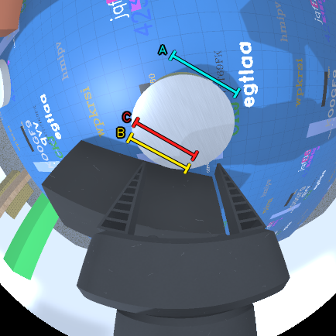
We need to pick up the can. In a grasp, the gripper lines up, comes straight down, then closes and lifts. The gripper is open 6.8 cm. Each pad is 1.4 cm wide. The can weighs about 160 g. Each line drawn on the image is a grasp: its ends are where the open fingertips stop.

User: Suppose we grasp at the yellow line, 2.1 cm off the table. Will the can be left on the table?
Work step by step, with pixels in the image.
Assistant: Open fingertips: (129, 137) and (187, 168)
Way in: clear.
The fingers overlap it by 1.4 cm from their tips.
They only catch its edge, so the first finger pushes it aside.
Answer: Yes
